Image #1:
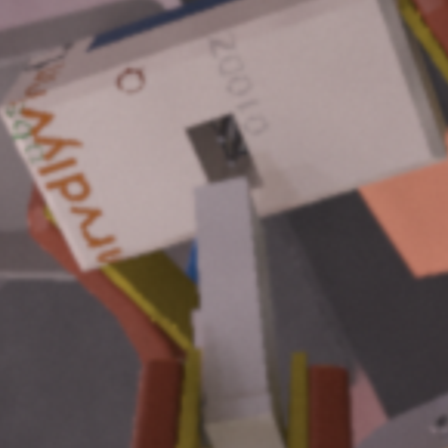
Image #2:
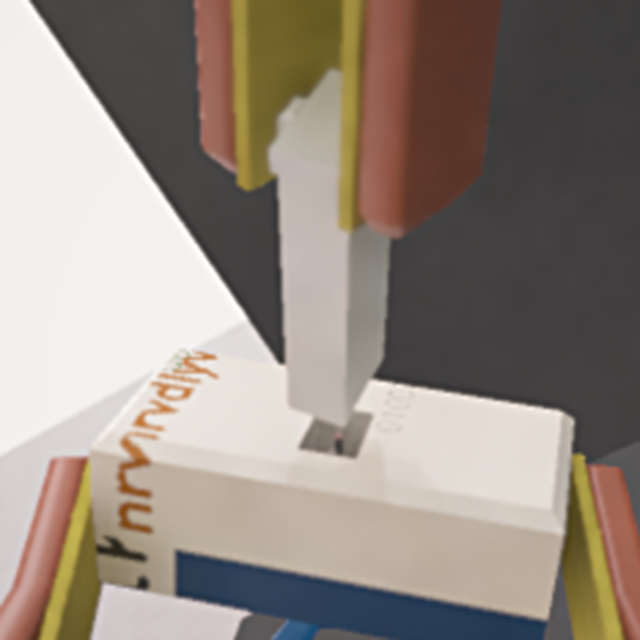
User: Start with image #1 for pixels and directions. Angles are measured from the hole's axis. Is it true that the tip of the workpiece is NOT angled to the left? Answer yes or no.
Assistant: no

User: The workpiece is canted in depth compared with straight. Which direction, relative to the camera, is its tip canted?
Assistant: Toward the camera

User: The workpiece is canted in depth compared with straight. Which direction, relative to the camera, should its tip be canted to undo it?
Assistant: Away from the camera

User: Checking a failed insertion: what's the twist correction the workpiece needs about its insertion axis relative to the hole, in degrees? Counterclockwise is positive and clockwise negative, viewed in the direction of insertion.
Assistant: 10°

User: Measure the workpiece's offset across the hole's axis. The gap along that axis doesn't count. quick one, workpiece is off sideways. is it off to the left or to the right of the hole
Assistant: to the right

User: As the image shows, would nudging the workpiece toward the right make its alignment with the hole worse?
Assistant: Yes

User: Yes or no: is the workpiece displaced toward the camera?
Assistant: No

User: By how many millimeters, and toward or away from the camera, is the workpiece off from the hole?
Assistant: 2.4 mm away from the camera.

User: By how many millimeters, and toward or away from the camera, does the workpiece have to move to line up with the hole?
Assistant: 2.4 mm toward the camera.

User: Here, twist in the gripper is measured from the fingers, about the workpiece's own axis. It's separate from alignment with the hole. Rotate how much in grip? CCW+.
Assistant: -14°

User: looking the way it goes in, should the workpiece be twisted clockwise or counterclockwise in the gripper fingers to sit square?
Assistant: clockwise

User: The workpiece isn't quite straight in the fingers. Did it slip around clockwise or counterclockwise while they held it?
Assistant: It slipped around counterclockwise, 14 degrees.
